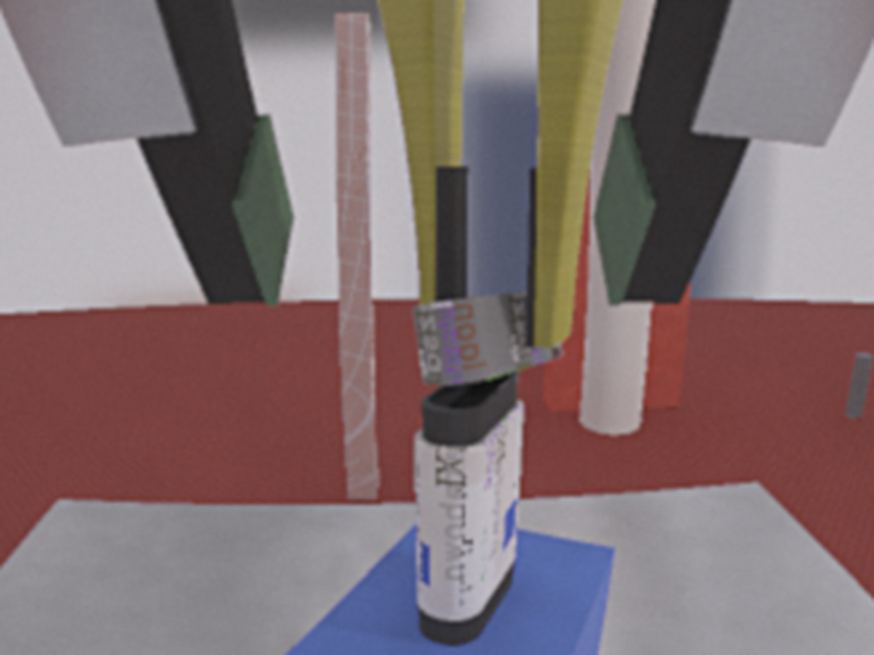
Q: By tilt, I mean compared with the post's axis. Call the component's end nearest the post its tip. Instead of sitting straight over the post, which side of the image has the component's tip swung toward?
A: Right
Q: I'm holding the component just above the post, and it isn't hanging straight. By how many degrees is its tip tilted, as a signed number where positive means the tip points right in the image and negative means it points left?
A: 9°
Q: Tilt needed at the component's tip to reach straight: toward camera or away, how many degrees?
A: Away, 12°
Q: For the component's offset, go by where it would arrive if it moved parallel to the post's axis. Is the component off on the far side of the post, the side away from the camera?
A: No
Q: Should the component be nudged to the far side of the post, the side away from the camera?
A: Yes
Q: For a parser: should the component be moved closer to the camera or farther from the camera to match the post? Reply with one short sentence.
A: It should be moved farther from the camera.
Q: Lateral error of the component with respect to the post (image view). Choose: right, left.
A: Right
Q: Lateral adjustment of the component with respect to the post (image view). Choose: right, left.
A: Left
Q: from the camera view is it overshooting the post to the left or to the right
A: to the right
